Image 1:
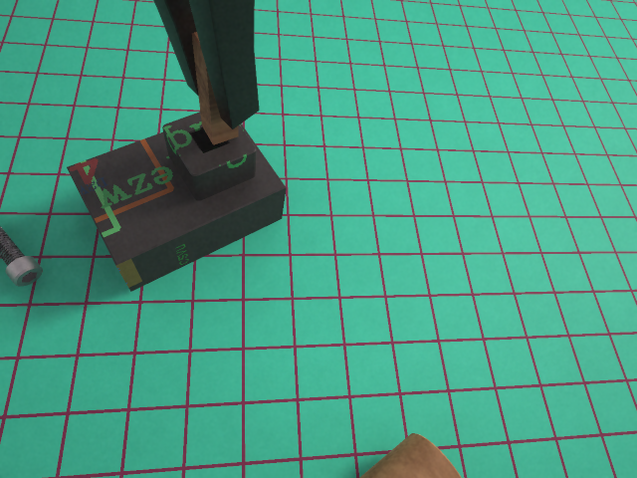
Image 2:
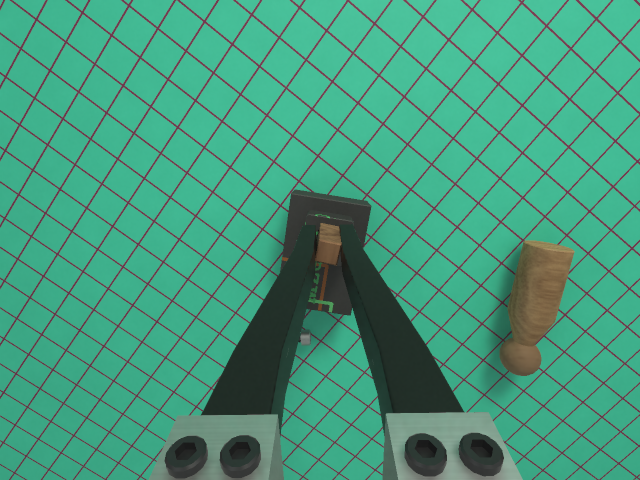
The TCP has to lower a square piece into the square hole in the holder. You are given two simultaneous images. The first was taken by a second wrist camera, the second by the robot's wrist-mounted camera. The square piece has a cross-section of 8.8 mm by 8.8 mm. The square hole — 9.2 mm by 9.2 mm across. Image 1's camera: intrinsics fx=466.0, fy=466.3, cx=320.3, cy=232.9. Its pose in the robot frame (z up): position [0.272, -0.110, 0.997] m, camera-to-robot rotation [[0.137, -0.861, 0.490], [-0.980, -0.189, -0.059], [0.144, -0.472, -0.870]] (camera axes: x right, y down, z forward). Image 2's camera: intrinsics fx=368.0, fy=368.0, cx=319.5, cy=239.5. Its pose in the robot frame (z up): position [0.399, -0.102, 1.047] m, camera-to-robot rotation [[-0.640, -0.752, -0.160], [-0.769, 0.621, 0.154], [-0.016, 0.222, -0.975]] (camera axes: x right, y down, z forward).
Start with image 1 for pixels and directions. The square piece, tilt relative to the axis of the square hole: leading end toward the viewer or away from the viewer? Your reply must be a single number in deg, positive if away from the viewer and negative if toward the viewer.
0
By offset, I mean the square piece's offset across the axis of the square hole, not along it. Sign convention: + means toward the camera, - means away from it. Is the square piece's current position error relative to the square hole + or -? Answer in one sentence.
The error is -.
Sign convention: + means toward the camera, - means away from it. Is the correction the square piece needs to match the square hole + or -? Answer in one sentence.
The correction is +.
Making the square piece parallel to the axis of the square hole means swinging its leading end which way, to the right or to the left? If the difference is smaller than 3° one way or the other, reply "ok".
ok
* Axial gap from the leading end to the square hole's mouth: 0.5 mm
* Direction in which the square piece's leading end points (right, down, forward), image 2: [0.02, -0.22, 0.98]
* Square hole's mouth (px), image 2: (326, 241)
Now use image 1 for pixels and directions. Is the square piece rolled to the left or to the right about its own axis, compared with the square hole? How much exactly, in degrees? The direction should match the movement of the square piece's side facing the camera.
3° left
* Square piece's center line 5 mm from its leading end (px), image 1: (219, 121)
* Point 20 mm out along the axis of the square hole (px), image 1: (205, 92)
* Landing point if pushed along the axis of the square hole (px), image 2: (327, 233)
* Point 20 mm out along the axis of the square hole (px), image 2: (326, 251)
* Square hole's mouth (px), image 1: (209, 137)
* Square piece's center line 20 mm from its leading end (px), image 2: (328, 242)
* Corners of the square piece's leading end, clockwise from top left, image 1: (204, 127), (226, 120), (236, 137), (214, 144)
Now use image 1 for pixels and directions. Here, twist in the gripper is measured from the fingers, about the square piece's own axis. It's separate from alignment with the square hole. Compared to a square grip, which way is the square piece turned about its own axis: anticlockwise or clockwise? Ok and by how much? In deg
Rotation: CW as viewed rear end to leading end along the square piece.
13° clockwise
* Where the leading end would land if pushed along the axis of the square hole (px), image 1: (220, 133)
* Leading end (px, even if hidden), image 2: (327, 233)
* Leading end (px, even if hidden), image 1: (220, 132)
